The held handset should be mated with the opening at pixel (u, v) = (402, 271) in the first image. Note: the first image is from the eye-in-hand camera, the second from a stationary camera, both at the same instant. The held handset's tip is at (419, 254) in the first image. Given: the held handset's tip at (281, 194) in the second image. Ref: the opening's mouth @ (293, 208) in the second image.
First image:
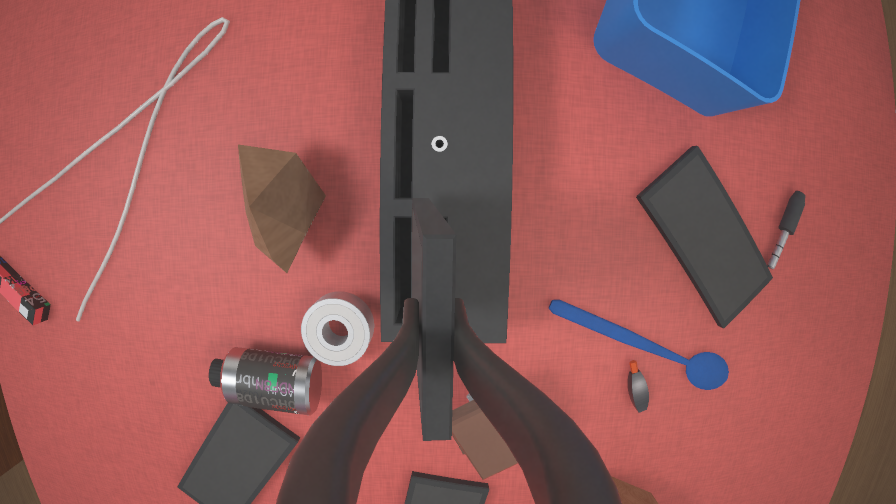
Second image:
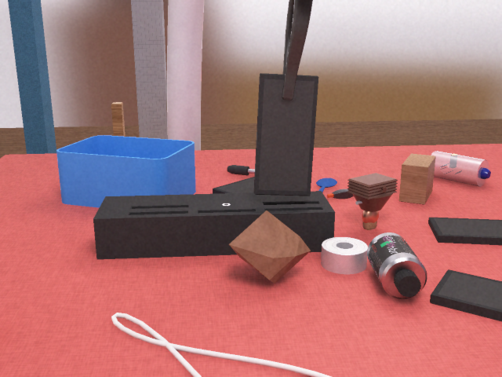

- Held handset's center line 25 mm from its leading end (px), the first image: (422, 266)
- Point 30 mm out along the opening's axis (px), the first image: (397, 283)
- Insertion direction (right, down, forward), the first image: [-0.01, -0.14, 0.99]
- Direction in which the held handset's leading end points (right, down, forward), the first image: [-0.09, -0.20, 0.98]
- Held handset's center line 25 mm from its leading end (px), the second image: (283, 169)
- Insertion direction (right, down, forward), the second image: [0.00, 0.96, 0.30]
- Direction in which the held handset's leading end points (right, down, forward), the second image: [-0.05, 0.98, 0.21]
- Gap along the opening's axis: 0.0116 m
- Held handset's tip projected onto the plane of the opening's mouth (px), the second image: (281, 205)
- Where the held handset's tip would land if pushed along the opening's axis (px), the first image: (420, 251)

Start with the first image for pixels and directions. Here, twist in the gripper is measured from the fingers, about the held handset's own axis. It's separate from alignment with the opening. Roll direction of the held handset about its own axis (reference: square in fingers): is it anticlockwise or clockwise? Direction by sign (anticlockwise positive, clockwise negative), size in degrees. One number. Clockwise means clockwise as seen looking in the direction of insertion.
0

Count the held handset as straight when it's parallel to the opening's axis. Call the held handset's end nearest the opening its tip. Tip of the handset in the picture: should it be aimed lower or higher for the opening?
lower

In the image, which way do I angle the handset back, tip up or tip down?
Tip down

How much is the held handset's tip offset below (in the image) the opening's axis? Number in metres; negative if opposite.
-0.0105

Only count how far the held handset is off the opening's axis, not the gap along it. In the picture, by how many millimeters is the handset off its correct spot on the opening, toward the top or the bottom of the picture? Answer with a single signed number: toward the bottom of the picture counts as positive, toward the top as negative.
-10.5 mm

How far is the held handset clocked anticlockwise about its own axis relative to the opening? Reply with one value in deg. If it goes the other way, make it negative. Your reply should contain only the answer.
0
